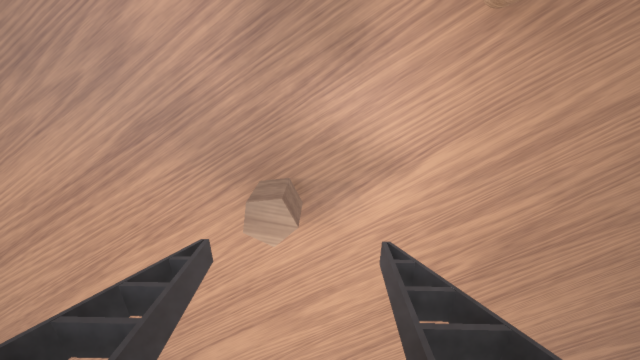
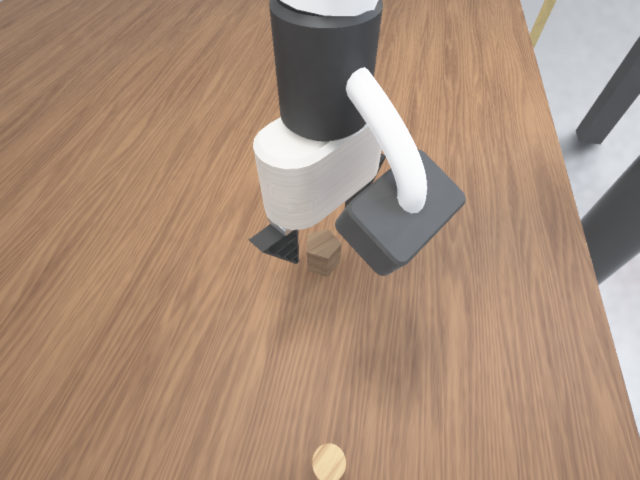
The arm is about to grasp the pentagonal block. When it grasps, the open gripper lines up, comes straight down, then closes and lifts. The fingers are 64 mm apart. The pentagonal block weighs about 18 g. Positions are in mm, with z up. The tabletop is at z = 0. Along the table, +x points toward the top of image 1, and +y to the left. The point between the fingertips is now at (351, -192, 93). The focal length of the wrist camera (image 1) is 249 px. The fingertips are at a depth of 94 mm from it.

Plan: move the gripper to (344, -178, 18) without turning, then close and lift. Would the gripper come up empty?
No
